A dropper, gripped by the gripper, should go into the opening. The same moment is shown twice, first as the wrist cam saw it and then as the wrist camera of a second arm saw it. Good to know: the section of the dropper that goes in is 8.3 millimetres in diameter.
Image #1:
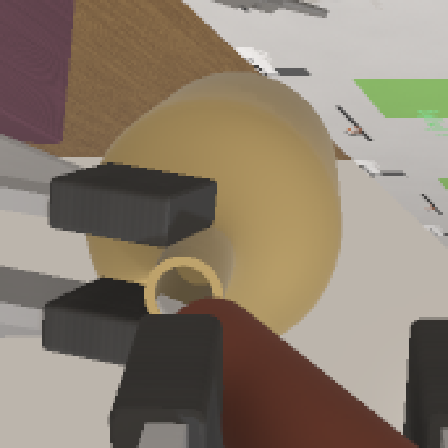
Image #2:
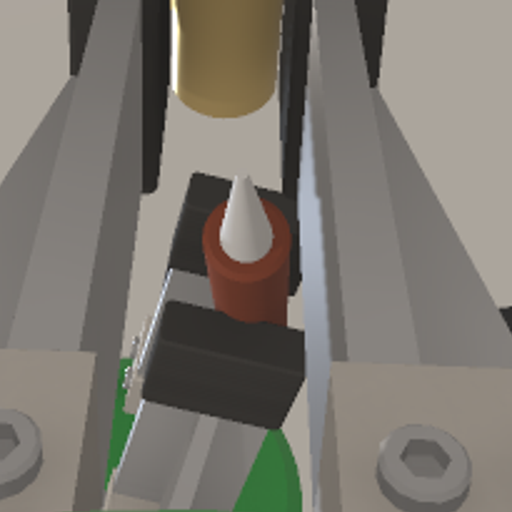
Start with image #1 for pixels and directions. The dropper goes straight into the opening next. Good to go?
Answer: No. Swing the dropper's rear end 19° to the left, pivoting on its leading end. Move the dropper 1.6 mm to the right and 3.1 mm toward the bottom of the picture. Then slide it straight in.
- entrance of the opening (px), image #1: (183, 295)
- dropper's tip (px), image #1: (161, 300)
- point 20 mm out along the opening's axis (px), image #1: (169, 325)
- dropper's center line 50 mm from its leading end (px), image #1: (253, 390)
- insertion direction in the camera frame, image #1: [0.03, -0.34, 0.94]
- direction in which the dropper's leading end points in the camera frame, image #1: [-0.30, -0.32, 0.90]
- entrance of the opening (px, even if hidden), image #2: (224, 78)
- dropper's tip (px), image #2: (242, 173)
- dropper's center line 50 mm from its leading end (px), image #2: (248, 271)
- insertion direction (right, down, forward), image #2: [0.03, -0.72, -0.69]
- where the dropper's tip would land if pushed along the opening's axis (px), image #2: (246, 91)
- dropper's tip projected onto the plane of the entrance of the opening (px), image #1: (173, 276)
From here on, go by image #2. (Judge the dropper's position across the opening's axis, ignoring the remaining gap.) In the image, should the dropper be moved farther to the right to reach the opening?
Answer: No
